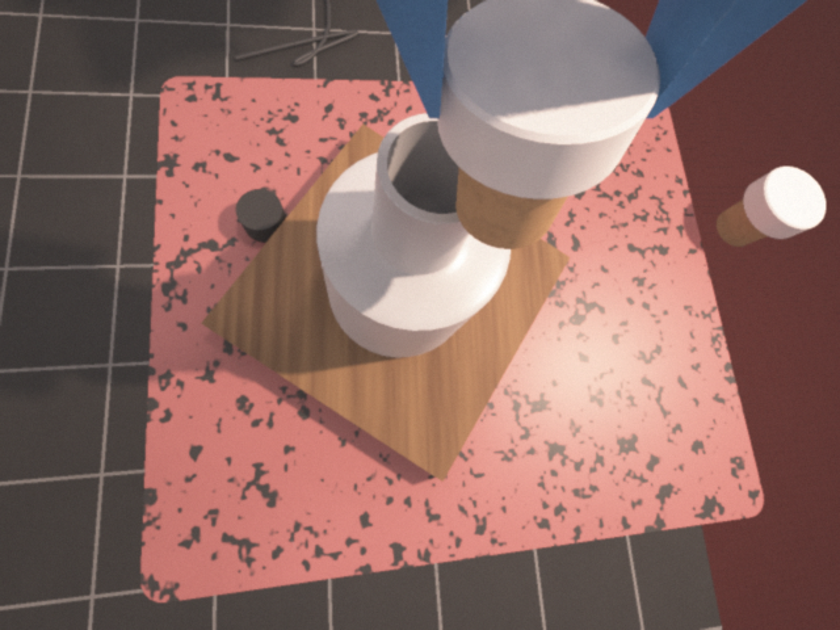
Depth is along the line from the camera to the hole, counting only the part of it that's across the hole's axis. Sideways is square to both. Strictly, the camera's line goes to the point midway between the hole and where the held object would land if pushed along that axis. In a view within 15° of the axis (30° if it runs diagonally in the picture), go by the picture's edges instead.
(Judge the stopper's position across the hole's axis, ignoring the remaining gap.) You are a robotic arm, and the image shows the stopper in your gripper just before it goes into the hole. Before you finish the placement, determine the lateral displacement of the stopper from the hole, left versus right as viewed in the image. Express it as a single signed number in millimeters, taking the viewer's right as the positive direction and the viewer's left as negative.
+22.1 mm
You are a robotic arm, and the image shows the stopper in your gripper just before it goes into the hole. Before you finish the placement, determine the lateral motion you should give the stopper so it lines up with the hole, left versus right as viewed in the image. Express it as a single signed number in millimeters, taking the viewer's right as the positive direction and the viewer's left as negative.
-22.1 mm
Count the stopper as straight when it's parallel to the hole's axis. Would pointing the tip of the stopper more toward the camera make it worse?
Yes
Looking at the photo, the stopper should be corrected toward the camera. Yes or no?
No
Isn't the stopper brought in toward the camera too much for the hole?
Yes
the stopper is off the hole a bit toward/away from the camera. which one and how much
toward, 5.0 mm
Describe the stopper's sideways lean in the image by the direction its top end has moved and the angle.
Left, 10°
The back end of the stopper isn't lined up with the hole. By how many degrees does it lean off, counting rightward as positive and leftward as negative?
-10°
